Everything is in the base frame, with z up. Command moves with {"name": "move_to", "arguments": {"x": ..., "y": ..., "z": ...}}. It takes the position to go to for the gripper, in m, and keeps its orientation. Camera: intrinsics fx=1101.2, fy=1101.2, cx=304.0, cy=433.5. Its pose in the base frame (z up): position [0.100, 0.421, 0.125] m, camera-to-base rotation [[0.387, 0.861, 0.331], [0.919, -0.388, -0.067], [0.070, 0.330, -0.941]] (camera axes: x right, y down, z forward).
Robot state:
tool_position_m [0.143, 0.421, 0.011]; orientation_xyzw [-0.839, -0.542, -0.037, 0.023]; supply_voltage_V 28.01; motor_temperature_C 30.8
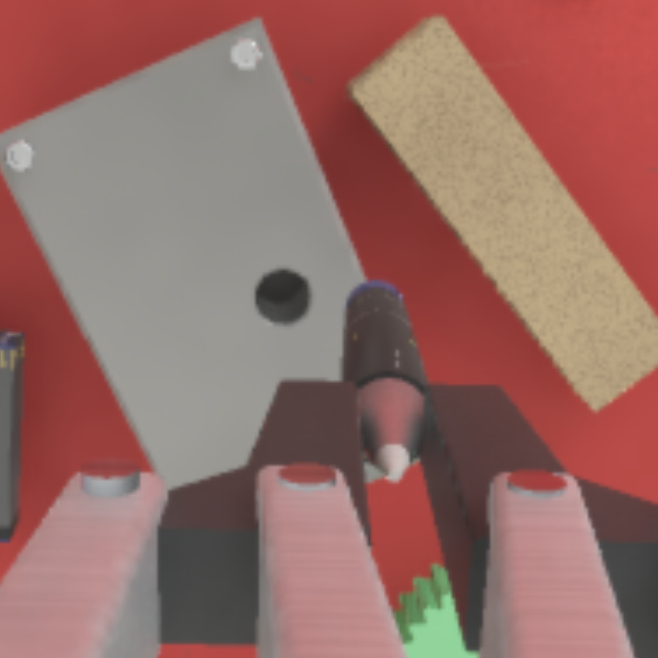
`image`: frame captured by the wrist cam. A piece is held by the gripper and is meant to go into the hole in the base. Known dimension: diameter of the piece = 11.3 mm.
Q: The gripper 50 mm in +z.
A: {"name": "move_to", "arguments": {"x": 0.143, "y": 0.421, "z": 0.061}}
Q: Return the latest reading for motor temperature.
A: 30.8 C
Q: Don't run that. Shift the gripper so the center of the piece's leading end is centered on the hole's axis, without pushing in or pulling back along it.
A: {"name": "move_to", "arguments": {"x": 0.141, "y": 0.405, "z": 0.011}}
